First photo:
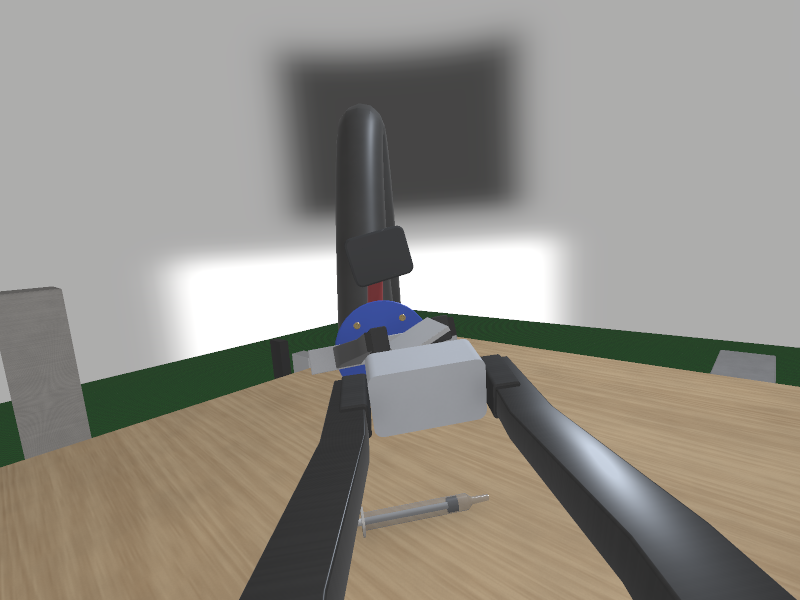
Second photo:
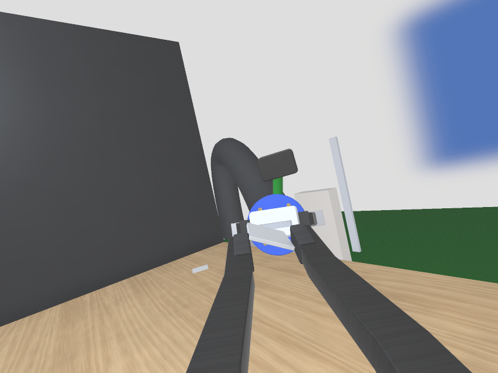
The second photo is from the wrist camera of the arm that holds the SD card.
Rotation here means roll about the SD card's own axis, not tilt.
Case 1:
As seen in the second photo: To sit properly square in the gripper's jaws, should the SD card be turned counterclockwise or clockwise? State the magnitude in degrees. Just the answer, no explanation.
counterclockwise, 23°
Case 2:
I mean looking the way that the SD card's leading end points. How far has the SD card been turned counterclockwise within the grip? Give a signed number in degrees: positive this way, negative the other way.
-23
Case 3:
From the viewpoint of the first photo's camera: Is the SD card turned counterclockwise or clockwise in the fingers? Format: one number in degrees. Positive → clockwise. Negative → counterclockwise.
-23
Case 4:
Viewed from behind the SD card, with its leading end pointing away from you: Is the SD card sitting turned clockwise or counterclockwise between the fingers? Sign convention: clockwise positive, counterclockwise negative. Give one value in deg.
+23
